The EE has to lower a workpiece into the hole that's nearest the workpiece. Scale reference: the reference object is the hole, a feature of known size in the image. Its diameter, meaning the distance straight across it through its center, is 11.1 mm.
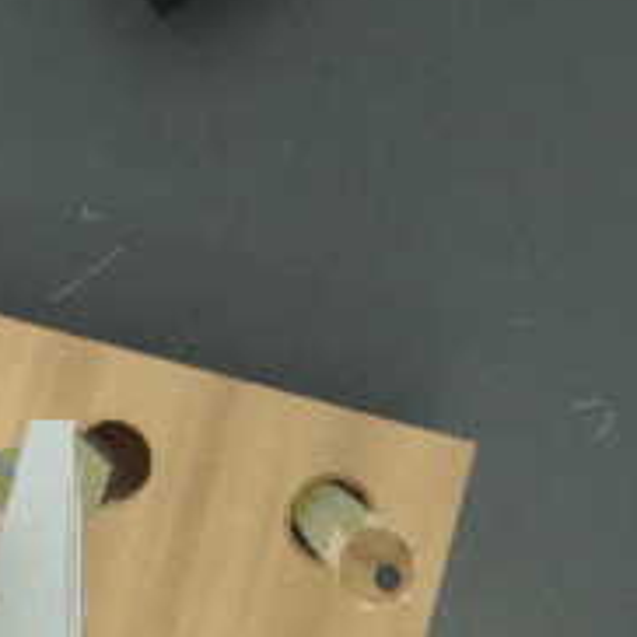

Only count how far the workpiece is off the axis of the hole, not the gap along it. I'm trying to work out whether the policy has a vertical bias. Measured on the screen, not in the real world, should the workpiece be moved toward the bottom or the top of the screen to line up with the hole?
Bottom
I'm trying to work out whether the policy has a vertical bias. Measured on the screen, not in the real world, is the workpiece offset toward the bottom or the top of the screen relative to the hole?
Top
